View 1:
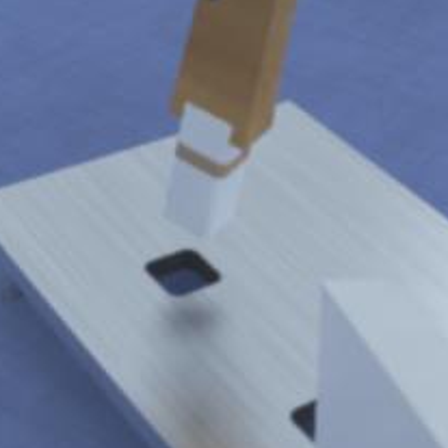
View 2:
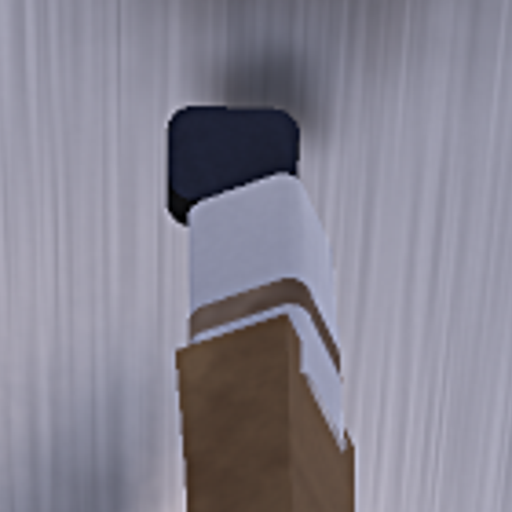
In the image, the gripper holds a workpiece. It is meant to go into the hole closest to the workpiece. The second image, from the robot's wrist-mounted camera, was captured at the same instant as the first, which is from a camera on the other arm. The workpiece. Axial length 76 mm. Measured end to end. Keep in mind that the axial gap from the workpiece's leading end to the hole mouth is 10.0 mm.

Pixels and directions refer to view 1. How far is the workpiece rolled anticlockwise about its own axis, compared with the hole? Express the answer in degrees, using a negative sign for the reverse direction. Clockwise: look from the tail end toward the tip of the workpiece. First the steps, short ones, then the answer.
Across its tip, its midline runs from [175, 202] to [220, 228]
Matched to the hole, that would run from [183, 198] to [212, 232]
So it's rolled about 24° anticlockwise
Final answer: 24

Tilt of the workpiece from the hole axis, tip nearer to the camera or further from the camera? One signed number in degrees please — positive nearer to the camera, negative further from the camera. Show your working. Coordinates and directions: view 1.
Tip at [197, 215]
30 mm back along its center line: [234, 54]
If it were straight, that would be at [209, 42]
The difference has a component of 8.9 px nearer to the camera
At about 3.34 px/mm, that's 8.9 / 3.34 = 2.7 mm
Its tail end leans asin(2.7 / 30) = 5° that way, so its tip points further from the camera
Final answer: -5

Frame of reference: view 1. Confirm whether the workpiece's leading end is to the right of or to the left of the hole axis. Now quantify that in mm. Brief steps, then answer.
Tip at [197, 215], hole at [182, 272]
Gap along the axis ≈ 10.0 mm
Pushed straight in, it lands at [193, 266]
Its miss has a component of 10.7 px to the right
Scale that way ≈ 6.34 px/mm
Offset = 10.7 / 6.34 = 1.7 mm
Final answer: Right, 1.7 mm

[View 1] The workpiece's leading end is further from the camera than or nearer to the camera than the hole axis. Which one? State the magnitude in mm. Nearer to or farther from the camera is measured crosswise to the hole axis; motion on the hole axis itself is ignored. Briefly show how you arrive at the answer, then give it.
View 1: tip at [197, 215], hole at [182, 272]
View 2: tip at [260, 231], hole at [232, 169]
Let g be the gap along the axis, d the offset away from view 1's camera, and s the offset to the right in view 1
s ≈ 1.7 mm
In view 1 it looks 8.8 mm out along the axis: 0.78 g + 0.62 d = 8.8
In view 2 it looks 4.3 mm out along the axis: 0.46 g - 0.73 d + 0.5 s = 4.3
Solving: g = 10.0 mm, d = 1.6 mm
Final answer: Further, 1.6 mm
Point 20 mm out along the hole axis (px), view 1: [189, 166]
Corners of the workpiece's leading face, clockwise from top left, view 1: [160, 216], [189, 190], [234, 215], [205, 242]
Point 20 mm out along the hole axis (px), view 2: [225, 305]
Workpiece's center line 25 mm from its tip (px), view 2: [269, 462]
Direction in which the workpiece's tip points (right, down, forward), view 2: [-0.02, -0.78, 0.62]
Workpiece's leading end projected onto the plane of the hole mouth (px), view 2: [262, 166]

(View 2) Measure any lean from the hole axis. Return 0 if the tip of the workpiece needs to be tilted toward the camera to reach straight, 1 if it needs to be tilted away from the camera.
1

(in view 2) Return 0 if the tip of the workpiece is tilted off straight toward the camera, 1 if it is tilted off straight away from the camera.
0
